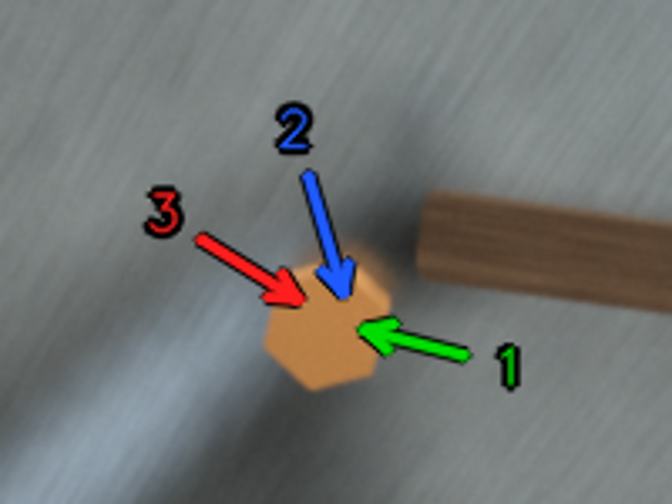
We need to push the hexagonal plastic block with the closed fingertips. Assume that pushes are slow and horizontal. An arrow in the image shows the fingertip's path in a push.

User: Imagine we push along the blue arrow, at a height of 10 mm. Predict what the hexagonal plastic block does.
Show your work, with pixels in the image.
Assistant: The push goes from (308, 176) to (343, 292).
In the image, it goes mostly down.
The center of mass is at (329, 321).
The push's line passes right of the center of mass.
Pushing down, right of the center of mass, turns it clockwise.
Answer: It slides, and turns clockwise by about 15° (seen from above).
